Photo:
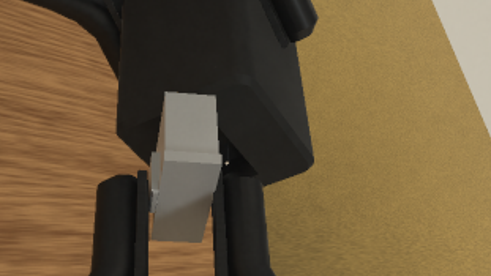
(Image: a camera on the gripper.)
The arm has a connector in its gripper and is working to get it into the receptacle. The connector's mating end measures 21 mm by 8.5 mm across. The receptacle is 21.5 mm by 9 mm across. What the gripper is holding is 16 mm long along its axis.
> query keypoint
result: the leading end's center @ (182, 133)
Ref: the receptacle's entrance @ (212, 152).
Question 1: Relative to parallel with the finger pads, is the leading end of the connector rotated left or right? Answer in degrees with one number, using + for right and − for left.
0
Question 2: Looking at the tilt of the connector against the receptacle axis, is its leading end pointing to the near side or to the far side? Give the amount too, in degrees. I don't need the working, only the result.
0°
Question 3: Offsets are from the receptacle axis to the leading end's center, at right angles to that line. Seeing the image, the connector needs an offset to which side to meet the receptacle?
The right
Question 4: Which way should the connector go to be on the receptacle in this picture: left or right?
right
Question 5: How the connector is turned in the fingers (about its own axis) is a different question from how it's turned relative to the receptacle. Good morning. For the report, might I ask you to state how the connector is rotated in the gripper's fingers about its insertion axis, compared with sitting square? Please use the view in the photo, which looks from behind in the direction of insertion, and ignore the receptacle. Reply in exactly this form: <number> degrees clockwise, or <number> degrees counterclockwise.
7 degrees clockwise
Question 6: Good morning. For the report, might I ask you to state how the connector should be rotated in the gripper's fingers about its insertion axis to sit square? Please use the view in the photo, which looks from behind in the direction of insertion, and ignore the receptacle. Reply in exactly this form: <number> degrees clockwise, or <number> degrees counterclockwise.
7 degrees counterclockwise
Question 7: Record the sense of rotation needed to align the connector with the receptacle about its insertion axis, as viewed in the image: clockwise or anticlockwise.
anticlockwise
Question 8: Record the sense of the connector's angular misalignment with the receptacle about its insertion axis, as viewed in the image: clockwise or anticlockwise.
clockwise
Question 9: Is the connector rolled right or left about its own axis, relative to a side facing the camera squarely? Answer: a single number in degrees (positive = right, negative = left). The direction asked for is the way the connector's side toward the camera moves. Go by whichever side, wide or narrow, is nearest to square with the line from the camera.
8
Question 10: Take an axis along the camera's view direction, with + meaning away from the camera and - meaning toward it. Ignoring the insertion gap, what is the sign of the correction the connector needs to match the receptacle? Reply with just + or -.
+
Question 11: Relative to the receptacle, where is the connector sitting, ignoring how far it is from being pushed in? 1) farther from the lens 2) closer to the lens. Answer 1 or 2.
2
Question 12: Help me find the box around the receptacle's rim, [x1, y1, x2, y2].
[162, 111, 258, 188]
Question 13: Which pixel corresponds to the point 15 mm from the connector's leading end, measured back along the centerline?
(184, 201)
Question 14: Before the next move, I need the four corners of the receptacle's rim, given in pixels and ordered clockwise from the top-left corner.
(162, 129), (205, 111), (258, 174), (219, 188)
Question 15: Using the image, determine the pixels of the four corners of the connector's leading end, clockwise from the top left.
(165, 90), (215, 94), (198, 170), (153, 168)
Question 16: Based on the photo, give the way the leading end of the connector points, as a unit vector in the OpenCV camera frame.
[-0.05, -0.77, 0.64]
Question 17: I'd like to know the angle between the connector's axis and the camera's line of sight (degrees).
49°
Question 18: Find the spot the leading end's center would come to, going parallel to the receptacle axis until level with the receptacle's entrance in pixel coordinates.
(182, 119)
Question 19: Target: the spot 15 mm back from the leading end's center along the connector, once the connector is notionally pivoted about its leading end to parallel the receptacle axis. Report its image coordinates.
(184, 201)
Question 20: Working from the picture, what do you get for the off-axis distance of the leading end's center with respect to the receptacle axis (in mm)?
11 mm
